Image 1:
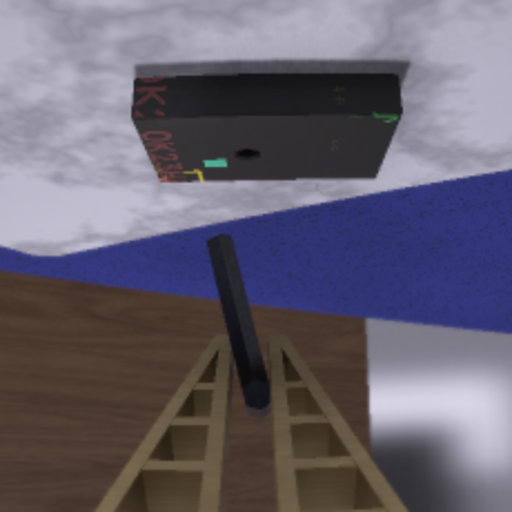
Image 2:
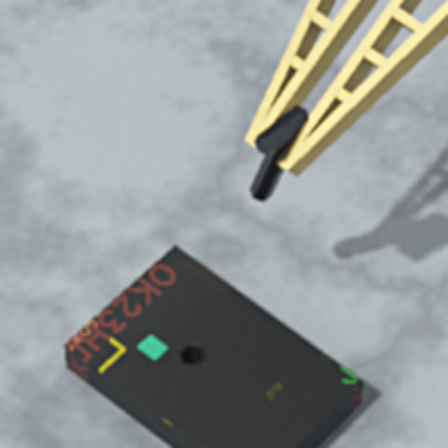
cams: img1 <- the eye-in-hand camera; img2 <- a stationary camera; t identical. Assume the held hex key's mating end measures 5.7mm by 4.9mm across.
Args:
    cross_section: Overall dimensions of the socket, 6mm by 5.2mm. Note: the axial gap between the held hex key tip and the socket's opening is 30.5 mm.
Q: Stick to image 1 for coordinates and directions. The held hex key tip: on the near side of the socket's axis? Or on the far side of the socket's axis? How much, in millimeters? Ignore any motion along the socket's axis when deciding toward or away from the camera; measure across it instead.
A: near side, 28.5 mm
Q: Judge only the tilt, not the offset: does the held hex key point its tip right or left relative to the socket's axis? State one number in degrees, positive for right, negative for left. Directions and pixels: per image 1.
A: -13
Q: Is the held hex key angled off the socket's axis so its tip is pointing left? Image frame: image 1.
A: yes
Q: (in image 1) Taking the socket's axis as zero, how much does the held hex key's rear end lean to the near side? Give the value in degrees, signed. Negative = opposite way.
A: 7
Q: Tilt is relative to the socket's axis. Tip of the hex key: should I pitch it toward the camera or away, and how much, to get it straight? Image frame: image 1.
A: Toward, 7°
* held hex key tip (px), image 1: (219, 239)
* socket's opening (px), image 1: (247, 154)
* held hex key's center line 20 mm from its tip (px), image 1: (243, 339)
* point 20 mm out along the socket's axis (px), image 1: (248, 231)
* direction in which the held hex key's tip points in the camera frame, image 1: [-0.26, -0.91, 0.33]
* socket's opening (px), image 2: (193, 353)
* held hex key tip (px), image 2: (260, 193)
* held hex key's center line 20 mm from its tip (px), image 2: (281, 147)
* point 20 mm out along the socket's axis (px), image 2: (192, 305)
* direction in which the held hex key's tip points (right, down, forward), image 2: [-0.28, 0.57, 0.77]
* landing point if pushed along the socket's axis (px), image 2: (259, 269)
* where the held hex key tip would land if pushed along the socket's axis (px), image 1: (220, 98)
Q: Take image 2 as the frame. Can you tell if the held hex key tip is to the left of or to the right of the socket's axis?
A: right
